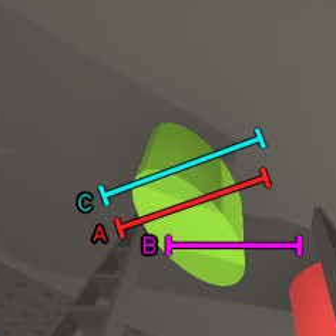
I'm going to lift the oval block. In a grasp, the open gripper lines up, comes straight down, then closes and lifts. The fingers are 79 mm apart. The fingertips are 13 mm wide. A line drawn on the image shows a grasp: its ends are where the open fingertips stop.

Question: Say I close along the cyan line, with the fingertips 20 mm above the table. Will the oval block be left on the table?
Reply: No.
